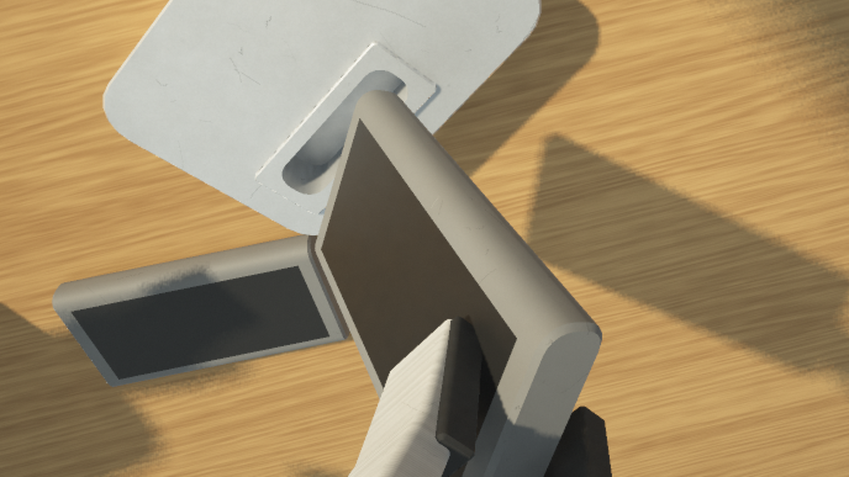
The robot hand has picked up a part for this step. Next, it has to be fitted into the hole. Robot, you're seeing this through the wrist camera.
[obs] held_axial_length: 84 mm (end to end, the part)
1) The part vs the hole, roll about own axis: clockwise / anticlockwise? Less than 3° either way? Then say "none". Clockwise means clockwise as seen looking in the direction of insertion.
anticlockwise
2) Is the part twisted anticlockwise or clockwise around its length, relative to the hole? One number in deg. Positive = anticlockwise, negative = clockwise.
20
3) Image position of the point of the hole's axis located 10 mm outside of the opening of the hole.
(339, 155)
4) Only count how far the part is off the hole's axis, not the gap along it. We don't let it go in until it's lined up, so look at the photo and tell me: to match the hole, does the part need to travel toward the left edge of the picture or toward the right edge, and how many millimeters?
Toward the left edge, 5.1 mm
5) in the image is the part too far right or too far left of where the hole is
too far right
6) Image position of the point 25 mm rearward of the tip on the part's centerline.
(391, 234)
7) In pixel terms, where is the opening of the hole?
(343, 135)
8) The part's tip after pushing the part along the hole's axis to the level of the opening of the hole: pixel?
(366, 116)
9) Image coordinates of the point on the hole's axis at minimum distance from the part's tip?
(331, 197)
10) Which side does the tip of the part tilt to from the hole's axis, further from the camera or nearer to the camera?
further
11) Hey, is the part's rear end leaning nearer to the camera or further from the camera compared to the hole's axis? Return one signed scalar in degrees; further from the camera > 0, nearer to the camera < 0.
-9
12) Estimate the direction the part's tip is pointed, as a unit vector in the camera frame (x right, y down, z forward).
[-0.47, -0.41, 0.78]
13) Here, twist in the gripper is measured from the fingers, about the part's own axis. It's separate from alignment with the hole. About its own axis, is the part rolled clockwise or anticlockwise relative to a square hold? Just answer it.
anticlockwise
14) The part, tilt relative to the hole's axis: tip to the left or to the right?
left
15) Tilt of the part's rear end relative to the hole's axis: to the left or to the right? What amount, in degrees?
right, 20°
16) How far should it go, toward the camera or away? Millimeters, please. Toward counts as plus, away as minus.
-6.9 mm
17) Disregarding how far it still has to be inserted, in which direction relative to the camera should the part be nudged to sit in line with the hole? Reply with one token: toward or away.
away
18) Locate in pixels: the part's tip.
(357, 177)
